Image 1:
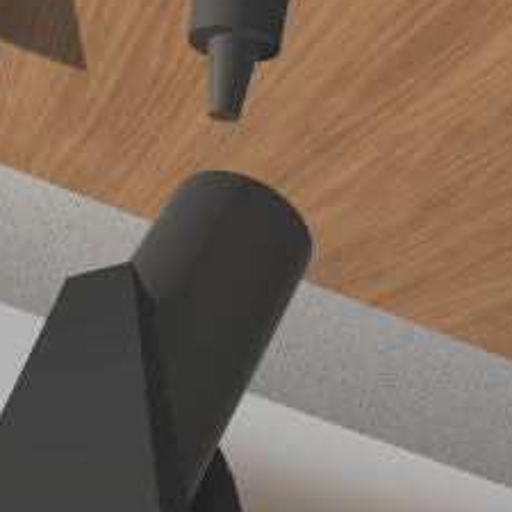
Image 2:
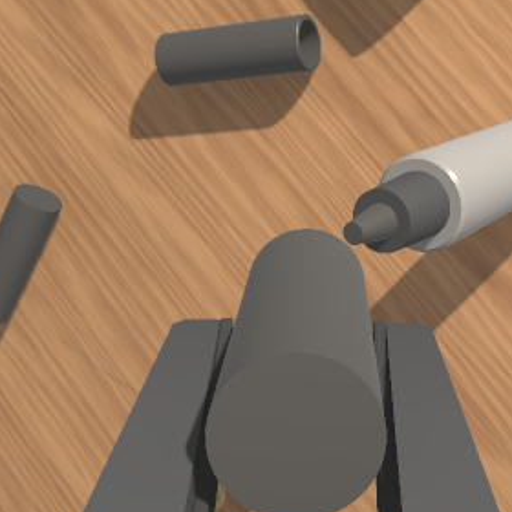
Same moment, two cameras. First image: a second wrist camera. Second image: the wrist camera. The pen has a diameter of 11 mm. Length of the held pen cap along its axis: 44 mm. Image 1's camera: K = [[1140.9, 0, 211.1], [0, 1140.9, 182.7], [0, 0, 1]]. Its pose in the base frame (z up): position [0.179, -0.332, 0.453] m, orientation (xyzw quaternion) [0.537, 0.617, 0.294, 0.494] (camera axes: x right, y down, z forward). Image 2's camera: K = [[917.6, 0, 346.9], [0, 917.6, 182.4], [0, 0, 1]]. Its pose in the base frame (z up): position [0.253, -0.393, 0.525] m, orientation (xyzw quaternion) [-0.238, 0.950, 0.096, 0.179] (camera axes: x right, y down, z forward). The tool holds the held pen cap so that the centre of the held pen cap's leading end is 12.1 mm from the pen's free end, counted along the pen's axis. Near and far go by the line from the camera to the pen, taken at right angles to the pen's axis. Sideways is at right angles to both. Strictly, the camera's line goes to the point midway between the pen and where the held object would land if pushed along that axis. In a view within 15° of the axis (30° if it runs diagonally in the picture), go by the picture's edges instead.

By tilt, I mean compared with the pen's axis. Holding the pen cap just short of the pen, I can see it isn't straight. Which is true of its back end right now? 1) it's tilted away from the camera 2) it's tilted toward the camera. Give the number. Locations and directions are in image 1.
2

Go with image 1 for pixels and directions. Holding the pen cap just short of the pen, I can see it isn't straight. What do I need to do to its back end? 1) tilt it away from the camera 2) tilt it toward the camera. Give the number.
1

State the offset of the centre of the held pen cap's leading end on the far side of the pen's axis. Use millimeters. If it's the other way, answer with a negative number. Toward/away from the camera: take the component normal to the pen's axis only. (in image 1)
-2.3

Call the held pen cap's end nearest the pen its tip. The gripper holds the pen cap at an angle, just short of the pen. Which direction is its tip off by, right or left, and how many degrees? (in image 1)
Right, 17.4 degrees

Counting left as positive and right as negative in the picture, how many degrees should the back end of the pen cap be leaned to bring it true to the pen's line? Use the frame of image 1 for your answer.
-17.4°
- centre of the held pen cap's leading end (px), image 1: x=241, y=227
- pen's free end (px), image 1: x=223, y=116
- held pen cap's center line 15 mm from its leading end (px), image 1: x=178, y=337
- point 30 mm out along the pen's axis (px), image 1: x=183, y=405
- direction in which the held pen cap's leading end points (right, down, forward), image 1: [0.40, -0.64, 0.66]
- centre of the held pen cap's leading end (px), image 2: x=306, y=284
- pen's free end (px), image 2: x=352, y=233
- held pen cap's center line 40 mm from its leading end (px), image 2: x=297, y=418
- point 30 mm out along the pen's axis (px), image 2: x=216, y=294
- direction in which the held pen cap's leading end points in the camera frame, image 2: [-0.02, -0.18, 0.98]
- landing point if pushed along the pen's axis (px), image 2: x=354, y=261
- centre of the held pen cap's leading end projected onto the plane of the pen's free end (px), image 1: x=256, y=113
